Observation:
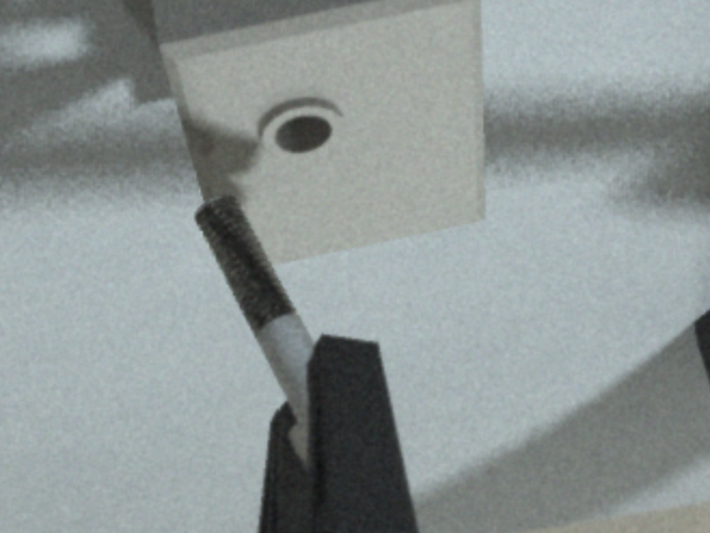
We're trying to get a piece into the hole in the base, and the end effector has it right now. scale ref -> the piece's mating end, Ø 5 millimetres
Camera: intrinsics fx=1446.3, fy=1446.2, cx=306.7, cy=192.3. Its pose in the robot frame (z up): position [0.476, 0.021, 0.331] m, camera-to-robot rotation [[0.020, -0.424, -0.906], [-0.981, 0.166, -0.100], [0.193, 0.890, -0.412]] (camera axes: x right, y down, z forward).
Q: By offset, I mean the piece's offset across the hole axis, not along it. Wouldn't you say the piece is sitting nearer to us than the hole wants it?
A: No
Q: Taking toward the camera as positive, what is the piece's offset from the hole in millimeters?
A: -5.4 mm
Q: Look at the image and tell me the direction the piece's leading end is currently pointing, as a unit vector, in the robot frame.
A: [-0.06, 0.26, -0.96]
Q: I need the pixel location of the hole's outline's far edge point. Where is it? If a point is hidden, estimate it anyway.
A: [306, 152]
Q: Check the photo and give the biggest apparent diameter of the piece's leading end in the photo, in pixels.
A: 47 px
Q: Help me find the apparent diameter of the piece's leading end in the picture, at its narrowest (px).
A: 21 px
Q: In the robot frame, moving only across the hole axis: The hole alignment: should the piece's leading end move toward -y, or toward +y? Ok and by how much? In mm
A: -y, 9.8 mm
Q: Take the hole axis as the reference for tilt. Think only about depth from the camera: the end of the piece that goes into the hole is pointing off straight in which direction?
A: Toward the camera
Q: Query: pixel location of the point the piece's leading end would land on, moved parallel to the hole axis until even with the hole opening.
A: [211, 186]
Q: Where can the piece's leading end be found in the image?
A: [214, 208]
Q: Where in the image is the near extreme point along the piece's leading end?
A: [213, 197]
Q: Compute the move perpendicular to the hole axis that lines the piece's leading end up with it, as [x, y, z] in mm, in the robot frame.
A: [6.0, -9.8, -1.1]
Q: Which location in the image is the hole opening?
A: [303, 134]
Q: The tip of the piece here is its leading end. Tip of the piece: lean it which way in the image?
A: Right
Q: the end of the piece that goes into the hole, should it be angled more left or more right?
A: right
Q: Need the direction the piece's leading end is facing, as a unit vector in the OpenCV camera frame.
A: [-0.44, -0.79, 0.43]
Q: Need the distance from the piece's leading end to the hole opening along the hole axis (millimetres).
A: 2.9 mm
